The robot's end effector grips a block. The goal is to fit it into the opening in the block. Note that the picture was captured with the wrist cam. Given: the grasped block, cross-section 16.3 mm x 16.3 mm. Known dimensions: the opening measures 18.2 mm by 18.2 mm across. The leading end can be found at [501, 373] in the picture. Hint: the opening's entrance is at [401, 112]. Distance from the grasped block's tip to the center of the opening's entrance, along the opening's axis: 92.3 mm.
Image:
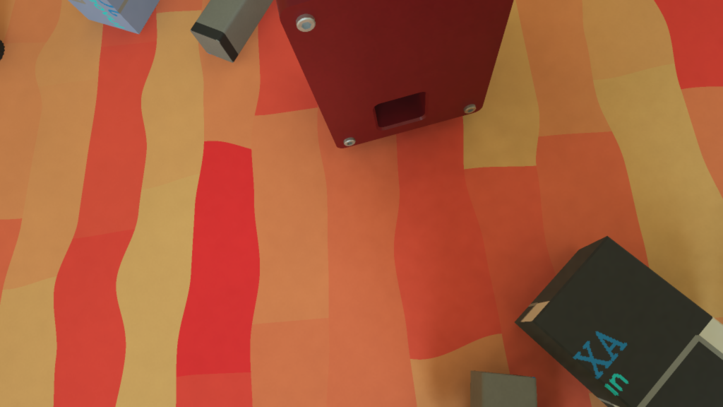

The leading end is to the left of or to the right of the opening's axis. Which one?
Right

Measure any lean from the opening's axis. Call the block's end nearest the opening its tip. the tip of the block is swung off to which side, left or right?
right

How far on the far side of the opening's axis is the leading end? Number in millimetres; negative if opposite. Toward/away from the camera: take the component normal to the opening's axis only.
11.7

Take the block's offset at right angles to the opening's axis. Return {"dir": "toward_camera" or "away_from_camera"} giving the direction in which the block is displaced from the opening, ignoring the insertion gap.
{"dir": "away_from_camera"}

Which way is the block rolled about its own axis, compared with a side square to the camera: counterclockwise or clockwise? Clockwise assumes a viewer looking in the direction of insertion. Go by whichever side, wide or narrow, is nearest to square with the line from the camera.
Clockwise

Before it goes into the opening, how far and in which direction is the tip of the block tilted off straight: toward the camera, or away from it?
7° away from the camera

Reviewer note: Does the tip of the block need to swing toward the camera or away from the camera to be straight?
The tip needs to swing 7° toward the camera.

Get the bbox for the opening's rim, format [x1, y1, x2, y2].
[374, 92, 426, 130]

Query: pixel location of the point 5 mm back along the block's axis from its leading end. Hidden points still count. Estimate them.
[501, 390]

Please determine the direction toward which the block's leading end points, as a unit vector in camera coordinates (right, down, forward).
[0.09, -0.93, 0.34]

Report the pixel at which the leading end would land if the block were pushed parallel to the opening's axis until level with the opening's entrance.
[422, 120]
